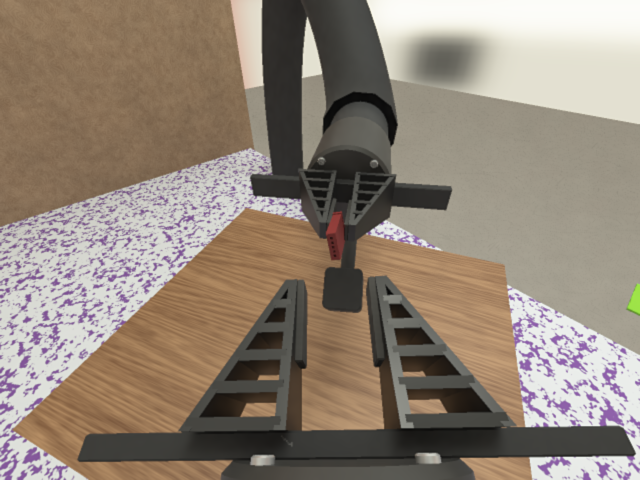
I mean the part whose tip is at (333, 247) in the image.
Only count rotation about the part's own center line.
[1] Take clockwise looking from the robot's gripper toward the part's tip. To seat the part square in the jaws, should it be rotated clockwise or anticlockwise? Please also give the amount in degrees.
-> anticlockwise, 12°

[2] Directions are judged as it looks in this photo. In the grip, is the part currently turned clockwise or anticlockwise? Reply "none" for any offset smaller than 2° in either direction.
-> anticlockwise

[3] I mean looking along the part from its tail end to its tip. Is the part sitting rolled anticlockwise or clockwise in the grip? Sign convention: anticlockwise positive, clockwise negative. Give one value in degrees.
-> -12

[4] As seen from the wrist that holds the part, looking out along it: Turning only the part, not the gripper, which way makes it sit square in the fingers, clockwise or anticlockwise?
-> anticlockwise
